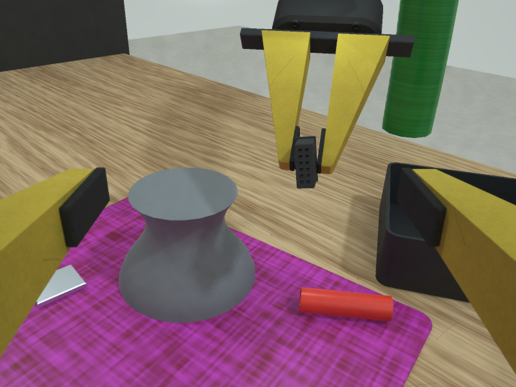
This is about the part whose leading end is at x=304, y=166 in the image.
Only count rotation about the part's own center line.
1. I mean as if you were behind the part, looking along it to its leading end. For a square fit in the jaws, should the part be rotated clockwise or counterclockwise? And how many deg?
8° counterclockwise
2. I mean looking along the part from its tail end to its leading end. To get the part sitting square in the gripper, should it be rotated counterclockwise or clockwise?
counterclockwise
